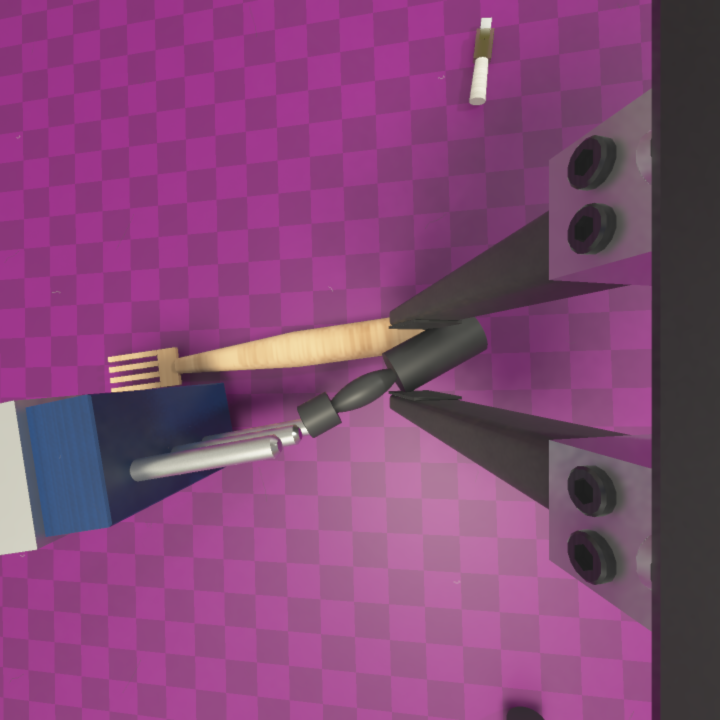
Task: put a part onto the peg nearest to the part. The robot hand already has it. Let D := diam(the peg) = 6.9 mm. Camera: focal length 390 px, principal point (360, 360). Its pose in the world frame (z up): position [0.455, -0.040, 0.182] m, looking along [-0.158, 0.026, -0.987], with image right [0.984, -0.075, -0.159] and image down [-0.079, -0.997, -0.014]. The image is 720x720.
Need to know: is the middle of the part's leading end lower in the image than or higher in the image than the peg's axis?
Higher
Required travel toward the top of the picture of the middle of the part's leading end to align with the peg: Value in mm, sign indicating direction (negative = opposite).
-3.4
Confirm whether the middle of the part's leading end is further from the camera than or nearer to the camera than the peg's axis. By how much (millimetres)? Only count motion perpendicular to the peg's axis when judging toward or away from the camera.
Further, 0.1 mm
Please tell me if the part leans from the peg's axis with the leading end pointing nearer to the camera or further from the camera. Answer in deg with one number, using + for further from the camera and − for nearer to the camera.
-10.6
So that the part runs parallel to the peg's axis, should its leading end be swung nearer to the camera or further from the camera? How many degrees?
Further, 10.6 degrees
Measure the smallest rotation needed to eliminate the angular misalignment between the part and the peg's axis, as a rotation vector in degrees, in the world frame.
[1, -12, -18]
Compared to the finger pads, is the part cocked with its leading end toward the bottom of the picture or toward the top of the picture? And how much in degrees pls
Down, 28.3 degrees
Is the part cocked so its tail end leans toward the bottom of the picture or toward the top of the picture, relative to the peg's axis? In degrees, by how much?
Up, 18.6 degrees
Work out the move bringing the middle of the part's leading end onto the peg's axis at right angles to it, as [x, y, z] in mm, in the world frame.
[0.4, -3.3, 0.4]
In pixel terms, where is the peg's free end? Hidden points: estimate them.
(300, 433)
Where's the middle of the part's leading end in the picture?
(305, 422)
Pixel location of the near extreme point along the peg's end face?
(298, 434)
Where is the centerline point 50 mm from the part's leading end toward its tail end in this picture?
(432, 352)
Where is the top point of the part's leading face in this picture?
(296, 406)
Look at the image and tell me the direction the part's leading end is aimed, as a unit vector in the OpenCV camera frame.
[-0.88, 0.47, -0.07]
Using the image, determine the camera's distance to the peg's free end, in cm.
13.6 cm
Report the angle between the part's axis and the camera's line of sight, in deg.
82.9 degrees
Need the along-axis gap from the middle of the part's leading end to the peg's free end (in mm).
2.3 mm
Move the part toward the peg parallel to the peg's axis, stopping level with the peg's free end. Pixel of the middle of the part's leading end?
(298, 423)
